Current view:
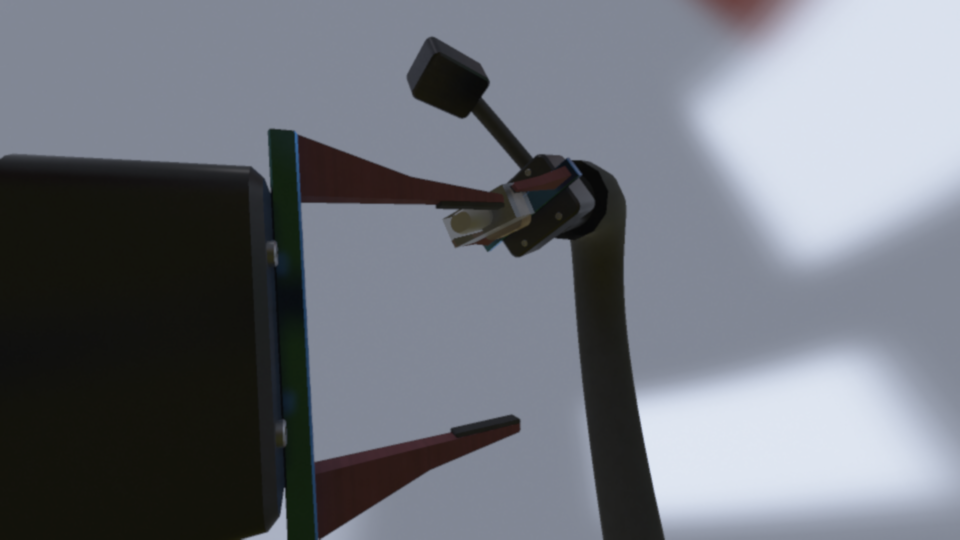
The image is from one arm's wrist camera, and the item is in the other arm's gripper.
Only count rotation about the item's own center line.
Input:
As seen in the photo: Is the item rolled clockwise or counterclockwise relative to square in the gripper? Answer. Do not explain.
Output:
Clockwise
